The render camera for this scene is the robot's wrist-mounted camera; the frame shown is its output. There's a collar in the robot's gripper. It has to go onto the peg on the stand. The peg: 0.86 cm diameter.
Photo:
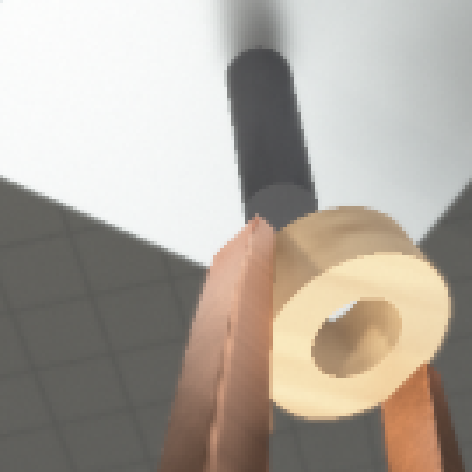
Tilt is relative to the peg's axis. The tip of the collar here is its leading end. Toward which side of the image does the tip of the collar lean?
Left
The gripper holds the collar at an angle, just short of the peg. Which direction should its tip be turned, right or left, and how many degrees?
Right, 17 degrees
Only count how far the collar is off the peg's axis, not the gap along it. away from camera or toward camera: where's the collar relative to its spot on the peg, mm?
toward camera, 4.7 mm
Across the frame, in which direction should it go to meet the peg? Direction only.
left
